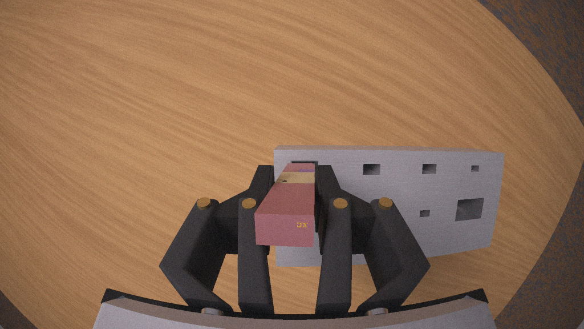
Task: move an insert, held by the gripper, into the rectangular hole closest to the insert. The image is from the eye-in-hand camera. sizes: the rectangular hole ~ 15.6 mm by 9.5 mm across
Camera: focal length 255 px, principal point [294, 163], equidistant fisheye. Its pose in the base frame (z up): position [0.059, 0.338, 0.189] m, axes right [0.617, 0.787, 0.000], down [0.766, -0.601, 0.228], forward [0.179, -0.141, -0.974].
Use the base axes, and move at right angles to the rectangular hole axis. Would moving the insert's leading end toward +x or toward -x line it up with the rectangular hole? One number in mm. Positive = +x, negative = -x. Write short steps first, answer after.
Move to the right ≈ 2.3 mm, along [0.62, 0.79, 0.00]
Move toward the bottom of the picture ≈ 0.0 mm, along [0.78, -0.61, 0.09]
x: 2.3 × 0.62 + 0.0 × 0.78 = 1.4 mm
Answer: 1.4
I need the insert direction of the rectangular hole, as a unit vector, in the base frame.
[0.07, -0.06, -1.00]
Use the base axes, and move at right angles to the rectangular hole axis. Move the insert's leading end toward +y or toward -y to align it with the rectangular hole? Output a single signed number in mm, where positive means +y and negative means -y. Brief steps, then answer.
Move to the right ≈ 2.3 mm, along [0.62, 0.79, 0.00]
Move toward the bottom of the picture ≈ 0.0 mm, along [0.78, -0.61, 0.09]
y: 2.3 × 0.79 + 0.0 × -0.61 = 1.8 mm
Answer: 1.8
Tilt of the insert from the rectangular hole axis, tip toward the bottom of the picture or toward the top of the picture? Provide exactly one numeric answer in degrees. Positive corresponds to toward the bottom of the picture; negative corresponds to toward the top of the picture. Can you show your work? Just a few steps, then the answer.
Tip at [301, 170]
50 mm back along its center line: [294, 195]
If it were straight, that would be at [304, 192]
The difference has a component of 2.9 px toward the bottom of the picture
At about 2.56 px/mm, that's 2.9 / 2.56 = 1.1 mm
Its rear end leans asin(1.1 / 50) = 1° that way, so its tip points toward the top of the picture
Answer: -1
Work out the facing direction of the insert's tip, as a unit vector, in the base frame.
[0.10, 0.02, -0.99]
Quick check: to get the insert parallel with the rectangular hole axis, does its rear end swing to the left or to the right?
right
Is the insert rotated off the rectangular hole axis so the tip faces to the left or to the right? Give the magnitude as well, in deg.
4 degrees right
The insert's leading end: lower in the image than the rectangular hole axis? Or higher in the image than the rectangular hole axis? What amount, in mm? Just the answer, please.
0.0 mm
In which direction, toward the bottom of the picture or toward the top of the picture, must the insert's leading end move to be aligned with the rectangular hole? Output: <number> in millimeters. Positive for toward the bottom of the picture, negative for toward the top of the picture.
0.0
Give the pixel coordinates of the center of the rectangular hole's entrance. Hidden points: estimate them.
[305, 169]
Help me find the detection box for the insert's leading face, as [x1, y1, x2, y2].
[288, 162, 314, 178]
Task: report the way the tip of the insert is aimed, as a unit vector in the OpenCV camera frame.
[0.08, -0.16, 0.98]
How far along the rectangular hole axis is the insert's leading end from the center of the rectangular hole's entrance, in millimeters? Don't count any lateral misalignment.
Can't tell exactly from nearly end-on: probably 0 to 14 mm. A look from the side would help.
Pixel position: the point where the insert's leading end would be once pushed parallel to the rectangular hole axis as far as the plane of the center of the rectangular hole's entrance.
[301, 169]
